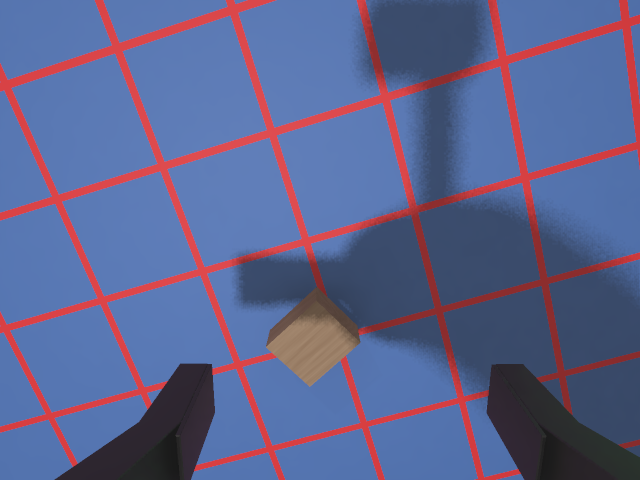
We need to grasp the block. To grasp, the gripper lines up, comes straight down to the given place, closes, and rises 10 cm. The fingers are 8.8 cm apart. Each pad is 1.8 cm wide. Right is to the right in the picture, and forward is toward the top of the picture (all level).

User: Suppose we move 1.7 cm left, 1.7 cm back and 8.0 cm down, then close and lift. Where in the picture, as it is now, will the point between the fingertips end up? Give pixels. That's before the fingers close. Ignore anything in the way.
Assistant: (305, 328)

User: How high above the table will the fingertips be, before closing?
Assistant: 1.2 cm

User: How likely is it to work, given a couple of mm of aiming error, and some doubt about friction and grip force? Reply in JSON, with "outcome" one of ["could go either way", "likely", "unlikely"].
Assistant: {"outcome": "likely"}

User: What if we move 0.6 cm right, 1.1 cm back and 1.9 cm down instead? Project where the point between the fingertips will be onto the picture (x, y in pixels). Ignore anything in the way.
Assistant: (364, 384)
